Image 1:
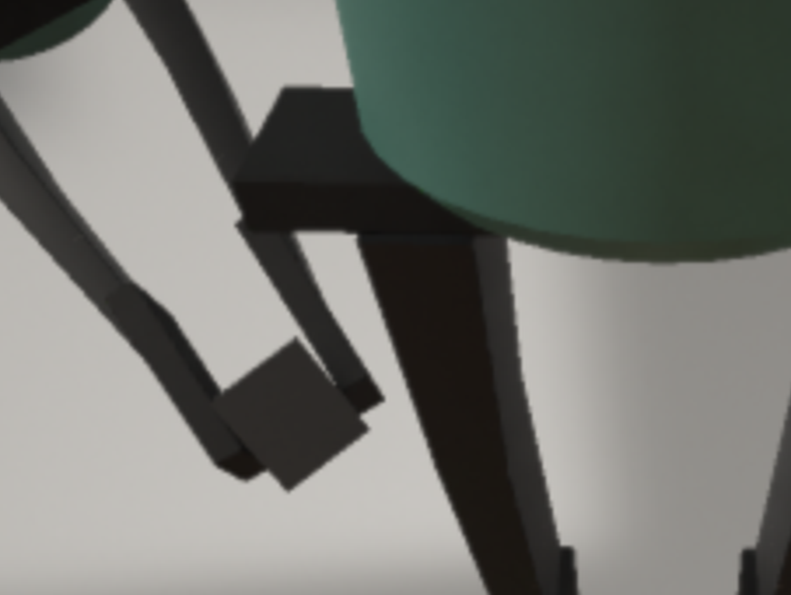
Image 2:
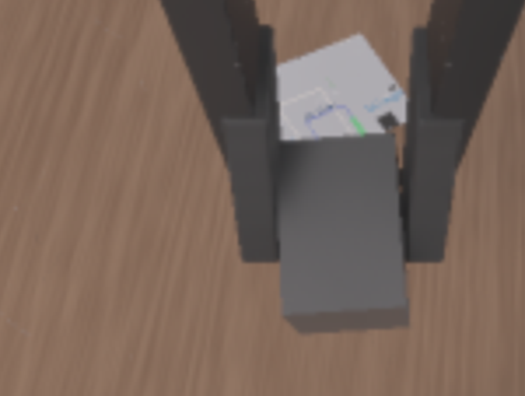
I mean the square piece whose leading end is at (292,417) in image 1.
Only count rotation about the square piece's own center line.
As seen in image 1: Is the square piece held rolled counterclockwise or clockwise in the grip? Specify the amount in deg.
counterclockwise, 6°
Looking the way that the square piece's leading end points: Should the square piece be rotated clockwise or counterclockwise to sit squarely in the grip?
counterclockwise
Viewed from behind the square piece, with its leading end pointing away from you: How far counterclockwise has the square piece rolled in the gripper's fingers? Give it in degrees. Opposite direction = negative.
-6
